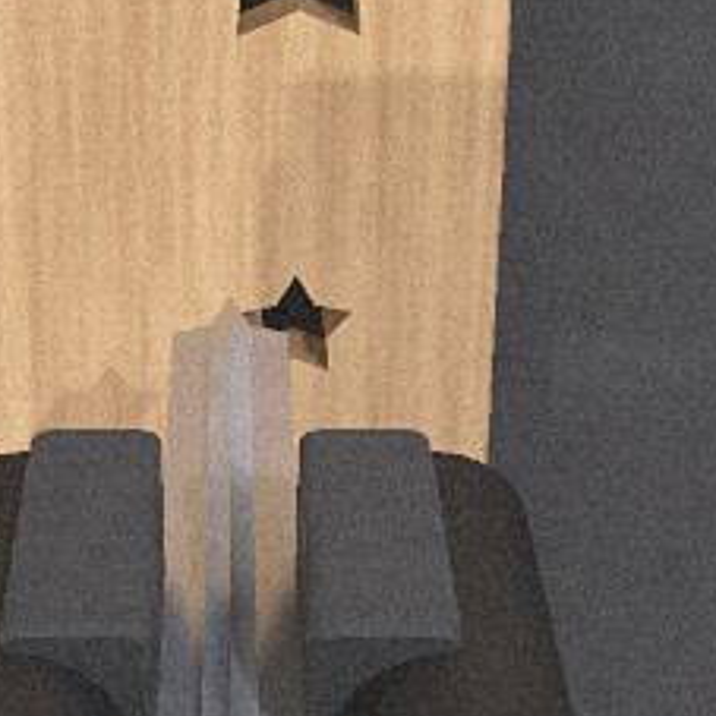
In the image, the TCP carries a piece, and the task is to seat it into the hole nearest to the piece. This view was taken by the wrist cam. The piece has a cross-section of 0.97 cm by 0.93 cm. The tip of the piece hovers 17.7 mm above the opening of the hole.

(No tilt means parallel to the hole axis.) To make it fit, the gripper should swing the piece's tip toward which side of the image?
Left
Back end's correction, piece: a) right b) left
a
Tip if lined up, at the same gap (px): (308, 422)
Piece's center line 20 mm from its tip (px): (230, 486)
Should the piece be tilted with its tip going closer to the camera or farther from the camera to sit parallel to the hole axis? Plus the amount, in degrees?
2° farther
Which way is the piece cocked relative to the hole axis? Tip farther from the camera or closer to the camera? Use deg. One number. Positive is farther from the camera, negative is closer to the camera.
-2
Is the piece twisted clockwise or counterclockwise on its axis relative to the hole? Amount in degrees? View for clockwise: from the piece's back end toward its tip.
0°
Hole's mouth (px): (295, 329)
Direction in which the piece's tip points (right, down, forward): [0.00, -0.34, 0.94]
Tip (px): (230, 349)
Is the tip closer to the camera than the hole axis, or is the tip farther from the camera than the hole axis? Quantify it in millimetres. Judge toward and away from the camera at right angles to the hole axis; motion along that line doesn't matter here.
7.7 mm closer
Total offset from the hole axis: 9.8 mm
